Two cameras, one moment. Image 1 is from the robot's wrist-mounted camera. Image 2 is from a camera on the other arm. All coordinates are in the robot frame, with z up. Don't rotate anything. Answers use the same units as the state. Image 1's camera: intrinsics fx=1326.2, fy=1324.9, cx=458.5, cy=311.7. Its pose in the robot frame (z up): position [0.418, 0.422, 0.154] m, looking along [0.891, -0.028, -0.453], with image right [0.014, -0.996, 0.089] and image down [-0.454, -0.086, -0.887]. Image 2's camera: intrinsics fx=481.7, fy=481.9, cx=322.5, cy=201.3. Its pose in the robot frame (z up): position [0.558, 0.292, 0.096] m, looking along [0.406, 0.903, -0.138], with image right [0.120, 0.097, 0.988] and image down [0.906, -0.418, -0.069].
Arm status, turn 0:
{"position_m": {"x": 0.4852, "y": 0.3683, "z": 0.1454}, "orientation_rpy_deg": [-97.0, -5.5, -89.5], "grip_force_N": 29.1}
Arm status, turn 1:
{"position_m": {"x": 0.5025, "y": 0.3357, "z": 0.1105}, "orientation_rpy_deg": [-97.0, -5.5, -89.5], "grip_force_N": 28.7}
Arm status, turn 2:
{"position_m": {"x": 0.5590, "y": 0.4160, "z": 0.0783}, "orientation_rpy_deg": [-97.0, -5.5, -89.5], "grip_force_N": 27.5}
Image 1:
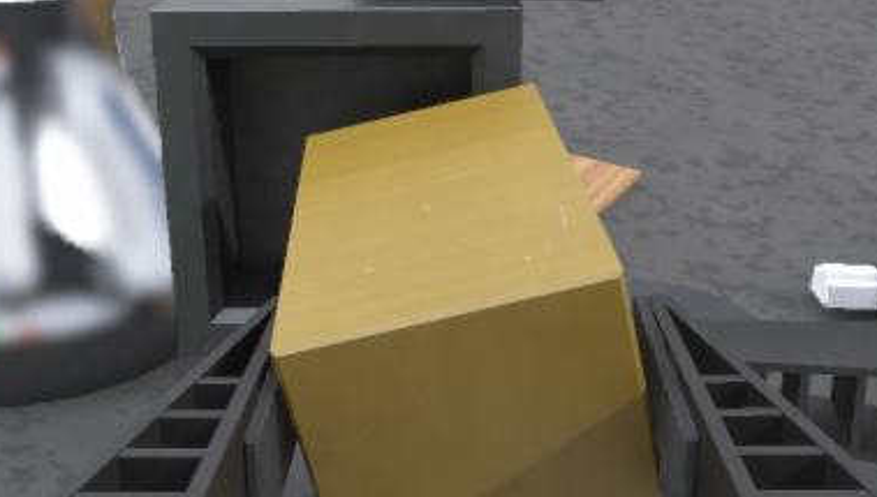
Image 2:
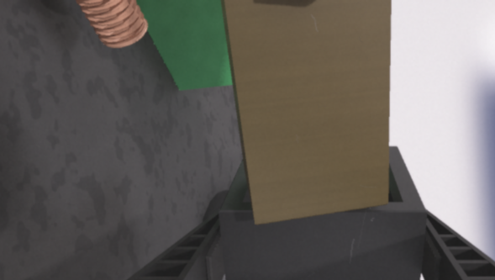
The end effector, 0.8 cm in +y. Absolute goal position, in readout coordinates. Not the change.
{"x": 0.5590, "y": 0.4240, "z": 0.0783}
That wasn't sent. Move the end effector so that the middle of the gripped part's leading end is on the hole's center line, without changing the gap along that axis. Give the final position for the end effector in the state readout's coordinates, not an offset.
{"x": 0.5593, "y": 0.4326, "z": 0.0804}
